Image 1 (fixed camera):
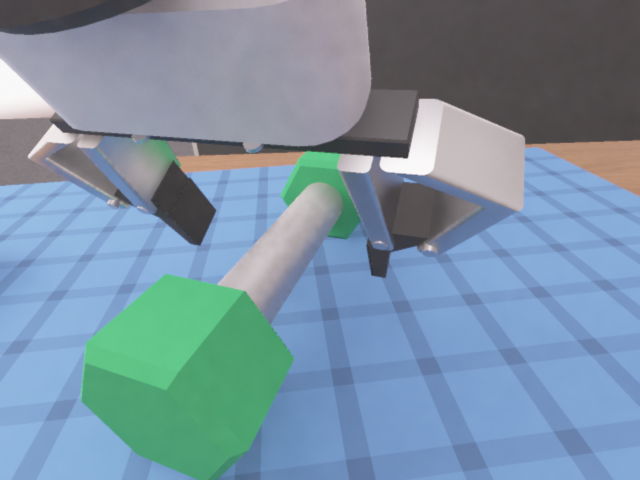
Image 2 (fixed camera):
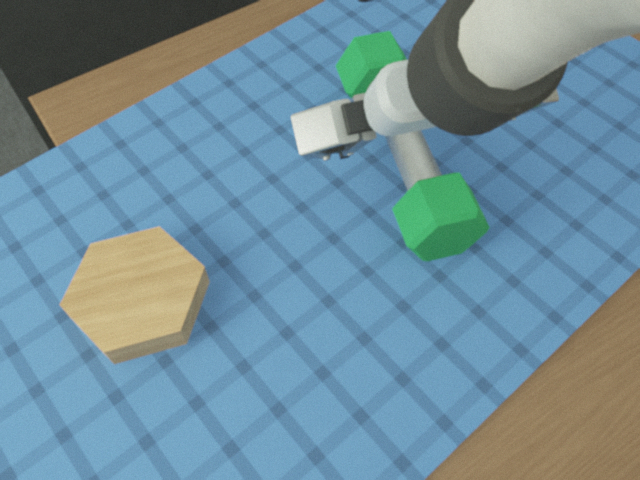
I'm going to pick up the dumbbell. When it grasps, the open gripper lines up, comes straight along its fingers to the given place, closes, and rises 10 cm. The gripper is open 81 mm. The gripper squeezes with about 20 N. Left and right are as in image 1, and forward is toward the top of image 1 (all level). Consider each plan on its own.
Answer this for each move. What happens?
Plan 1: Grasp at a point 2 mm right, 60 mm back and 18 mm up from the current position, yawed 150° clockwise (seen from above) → A finger hits the dumbbell on the way in.
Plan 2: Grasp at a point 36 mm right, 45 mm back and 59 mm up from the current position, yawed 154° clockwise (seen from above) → The fingers miss it, and close on air.
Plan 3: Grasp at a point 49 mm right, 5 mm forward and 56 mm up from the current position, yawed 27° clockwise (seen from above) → The fingers miss it, and close on air.
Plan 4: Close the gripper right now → It's held firmly, and lifts cleanly.
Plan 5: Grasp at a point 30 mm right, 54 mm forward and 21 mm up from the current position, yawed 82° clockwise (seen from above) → It slips out of the fingers as they lift.
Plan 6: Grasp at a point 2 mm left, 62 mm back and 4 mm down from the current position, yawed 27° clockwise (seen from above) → It slips out of the fingers as they lift.
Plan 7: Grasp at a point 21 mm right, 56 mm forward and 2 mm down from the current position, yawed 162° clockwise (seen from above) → It swings in the fingers, since they grip too far from its center of mass.
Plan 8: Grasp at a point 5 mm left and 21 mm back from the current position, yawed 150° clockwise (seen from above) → It slips out of the fingers as they lift.
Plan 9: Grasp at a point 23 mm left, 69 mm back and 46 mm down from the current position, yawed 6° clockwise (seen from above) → A finger hits the table on the way in.
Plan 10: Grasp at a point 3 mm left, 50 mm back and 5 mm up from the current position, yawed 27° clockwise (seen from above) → It slips out of the fingers as they lift.
